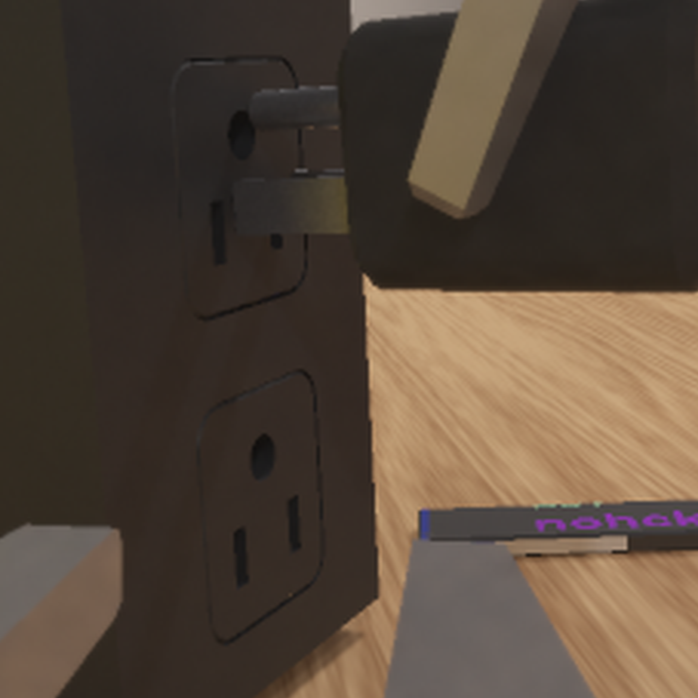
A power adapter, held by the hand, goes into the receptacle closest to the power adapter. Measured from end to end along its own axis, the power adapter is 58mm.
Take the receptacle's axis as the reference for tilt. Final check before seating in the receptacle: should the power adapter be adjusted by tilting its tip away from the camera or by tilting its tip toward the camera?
It should be adjusted by tilting its tip 2° toward the camera.
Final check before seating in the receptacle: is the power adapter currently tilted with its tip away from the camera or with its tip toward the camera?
It is tilted with its tip 2° away from the camera.
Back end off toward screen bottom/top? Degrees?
Toward screen top, 2°
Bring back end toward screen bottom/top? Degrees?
Toward screen bottom, 2°
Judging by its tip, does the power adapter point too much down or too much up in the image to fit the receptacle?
down
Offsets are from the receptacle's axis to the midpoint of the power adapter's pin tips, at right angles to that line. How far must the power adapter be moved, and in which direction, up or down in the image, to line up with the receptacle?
3 mm down
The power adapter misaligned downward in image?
No
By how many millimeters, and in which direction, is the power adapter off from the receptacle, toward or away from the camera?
3 mm away from the camera
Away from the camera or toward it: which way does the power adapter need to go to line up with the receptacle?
toward
